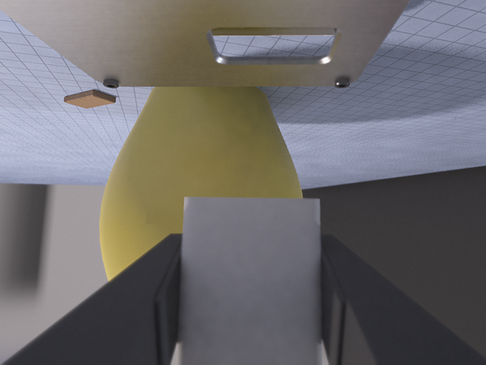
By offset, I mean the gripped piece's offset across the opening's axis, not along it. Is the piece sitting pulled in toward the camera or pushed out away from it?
Pulled in toward the camera, 3.6 mm.

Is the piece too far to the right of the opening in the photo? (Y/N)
N
